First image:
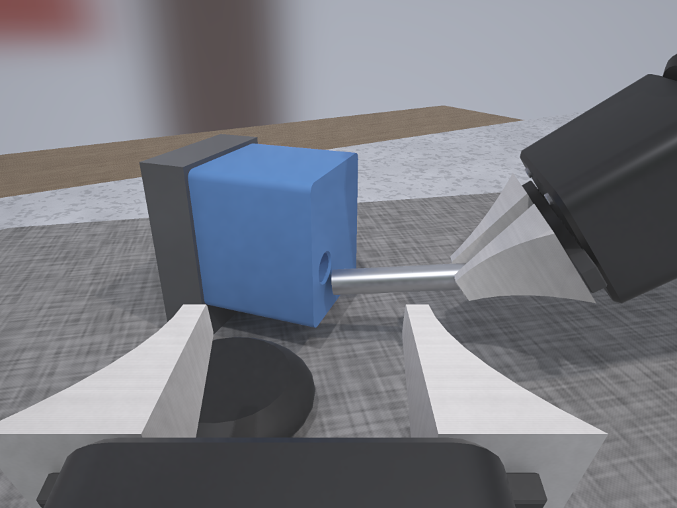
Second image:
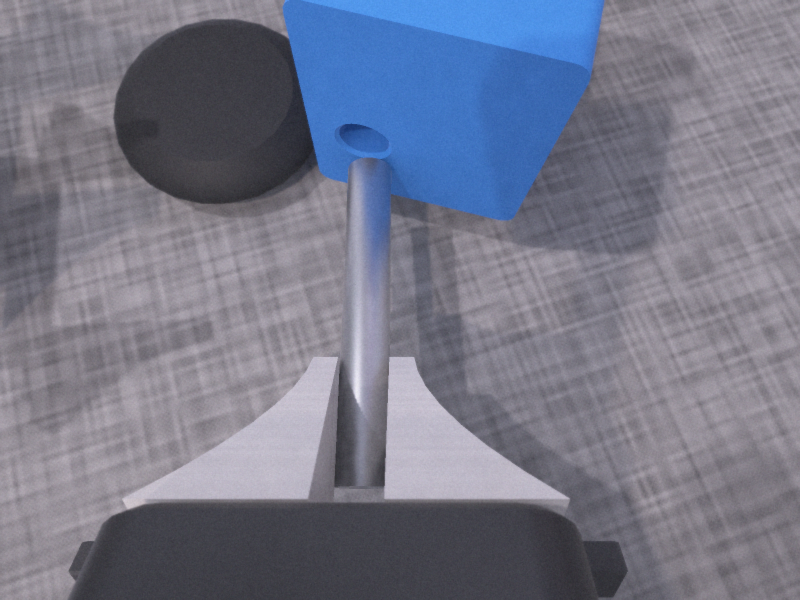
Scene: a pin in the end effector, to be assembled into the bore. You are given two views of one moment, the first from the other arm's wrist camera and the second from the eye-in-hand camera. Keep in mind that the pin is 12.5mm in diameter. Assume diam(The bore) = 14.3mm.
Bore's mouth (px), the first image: (325, 267)
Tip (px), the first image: (333, 282)
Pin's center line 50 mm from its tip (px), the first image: (437, 277)
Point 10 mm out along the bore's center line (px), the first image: (344, 271)
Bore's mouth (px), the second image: (363, 142)
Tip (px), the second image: (369, 170)
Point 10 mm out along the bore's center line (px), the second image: (353, 173)
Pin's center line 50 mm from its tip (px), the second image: (365, 334)
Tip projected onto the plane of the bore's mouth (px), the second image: (372, 160)
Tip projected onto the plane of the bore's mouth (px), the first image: (327, 281)
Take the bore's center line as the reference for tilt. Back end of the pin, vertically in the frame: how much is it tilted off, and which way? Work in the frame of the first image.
13°, up
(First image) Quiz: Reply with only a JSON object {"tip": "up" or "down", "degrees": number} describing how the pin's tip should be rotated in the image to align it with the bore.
{"tip": "up", "degrees": 13}
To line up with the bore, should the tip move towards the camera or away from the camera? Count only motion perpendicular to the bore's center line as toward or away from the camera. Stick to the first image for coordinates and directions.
Towards
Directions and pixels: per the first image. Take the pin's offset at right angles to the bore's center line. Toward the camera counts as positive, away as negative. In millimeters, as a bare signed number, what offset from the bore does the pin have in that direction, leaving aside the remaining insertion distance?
-6.6
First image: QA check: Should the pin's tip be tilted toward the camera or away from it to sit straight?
The tip should be tilted 9° away from the camera.
